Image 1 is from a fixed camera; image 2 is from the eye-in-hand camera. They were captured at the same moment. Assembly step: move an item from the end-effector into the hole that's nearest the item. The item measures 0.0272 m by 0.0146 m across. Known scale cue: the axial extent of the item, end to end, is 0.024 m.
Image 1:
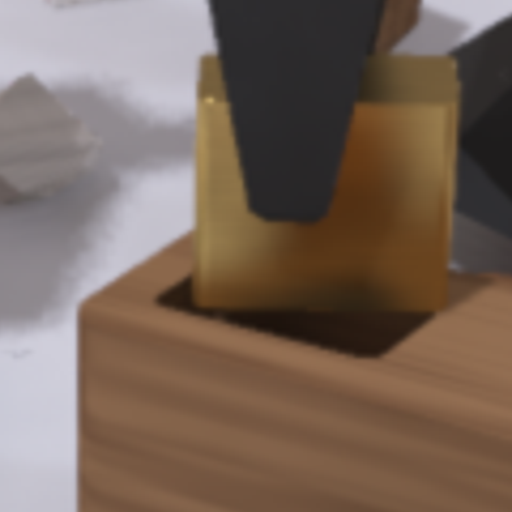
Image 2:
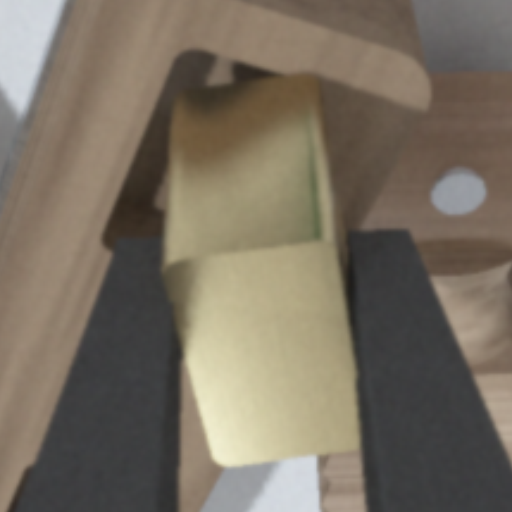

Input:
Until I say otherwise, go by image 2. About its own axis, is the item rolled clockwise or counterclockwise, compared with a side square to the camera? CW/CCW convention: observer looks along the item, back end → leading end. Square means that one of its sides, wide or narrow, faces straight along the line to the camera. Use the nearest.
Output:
counterclockwise

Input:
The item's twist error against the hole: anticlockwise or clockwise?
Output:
The twist error is anticlockwise.

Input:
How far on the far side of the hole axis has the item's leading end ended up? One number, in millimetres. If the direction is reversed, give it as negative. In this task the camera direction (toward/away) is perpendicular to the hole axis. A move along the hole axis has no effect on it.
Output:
+1.8

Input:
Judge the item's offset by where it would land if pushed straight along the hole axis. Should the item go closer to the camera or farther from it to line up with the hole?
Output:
Closer

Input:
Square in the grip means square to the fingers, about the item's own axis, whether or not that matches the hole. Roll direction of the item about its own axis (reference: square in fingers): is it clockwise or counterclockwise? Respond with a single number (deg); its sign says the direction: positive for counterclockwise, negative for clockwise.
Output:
+7

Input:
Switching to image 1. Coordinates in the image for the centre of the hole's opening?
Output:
(294, 306)

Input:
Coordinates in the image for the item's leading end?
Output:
(319, 282)

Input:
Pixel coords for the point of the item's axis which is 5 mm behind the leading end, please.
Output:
(321, 240)

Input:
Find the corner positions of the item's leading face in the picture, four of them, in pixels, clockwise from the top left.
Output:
(196, 253), (444, 257), (448, 313), (191, 308)

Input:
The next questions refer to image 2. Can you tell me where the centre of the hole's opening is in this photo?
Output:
(207, 171)

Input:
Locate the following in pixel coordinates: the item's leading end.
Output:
(265, 186)

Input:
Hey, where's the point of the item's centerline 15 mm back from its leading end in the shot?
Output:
(268, 291)

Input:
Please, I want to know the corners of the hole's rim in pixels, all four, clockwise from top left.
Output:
(180, 42), (329, 88), (231, 282), (95, 248)

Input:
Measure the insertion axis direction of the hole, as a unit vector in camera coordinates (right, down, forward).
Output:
[-0.07, -0.59, 0.80]

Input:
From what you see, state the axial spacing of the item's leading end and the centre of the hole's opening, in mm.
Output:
0.4 mm

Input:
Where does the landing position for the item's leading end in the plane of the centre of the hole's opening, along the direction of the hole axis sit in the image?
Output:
(265, 184)

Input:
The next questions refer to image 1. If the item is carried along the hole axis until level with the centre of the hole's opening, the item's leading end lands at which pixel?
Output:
(319, 286)
